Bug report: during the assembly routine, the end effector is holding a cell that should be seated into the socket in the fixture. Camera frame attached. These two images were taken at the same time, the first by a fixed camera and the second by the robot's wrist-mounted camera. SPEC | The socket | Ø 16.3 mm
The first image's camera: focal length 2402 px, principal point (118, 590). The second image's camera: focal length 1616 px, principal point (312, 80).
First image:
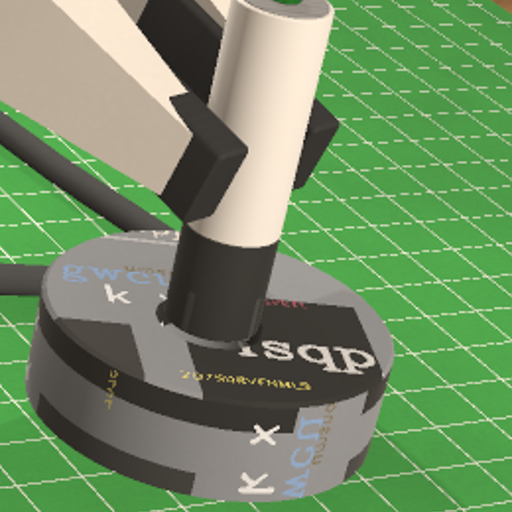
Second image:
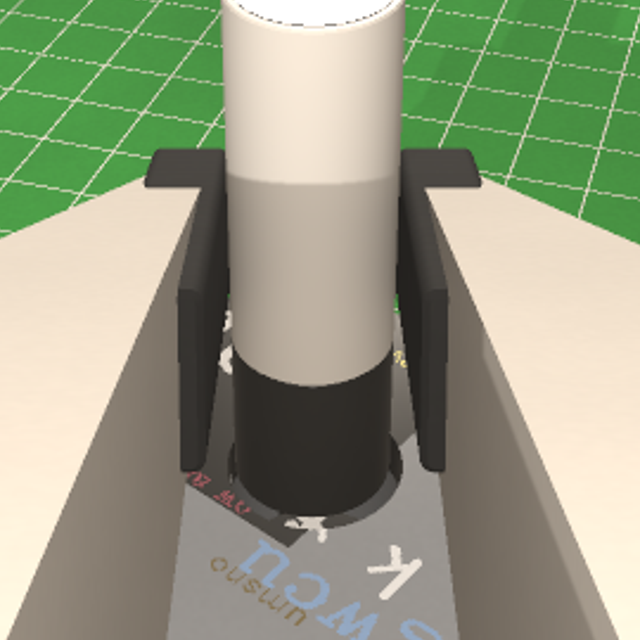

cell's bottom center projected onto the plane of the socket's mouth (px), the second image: (312, 464)
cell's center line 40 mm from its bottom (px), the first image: (268, 67)
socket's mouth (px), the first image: (209, 321)
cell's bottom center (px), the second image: (312, 462)
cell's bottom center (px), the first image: (210, 320)
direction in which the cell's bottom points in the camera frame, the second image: [0.00, 0.86, 0.51]
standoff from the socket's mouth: 0.2 mm
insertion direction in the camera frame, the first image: [-0.18, 0.82, 0.55]
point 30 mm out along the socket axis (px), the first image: (252, 135)
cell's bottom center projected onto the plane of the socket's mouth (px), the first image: (210, 321)

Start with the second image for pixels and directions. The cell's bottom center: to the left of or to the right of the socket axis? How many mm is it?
left, 0.3 mm
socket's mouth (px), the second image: (315, 463)
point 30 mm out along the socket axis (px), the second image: (315, 198)
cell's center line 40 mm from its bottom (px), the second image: (313, 95)
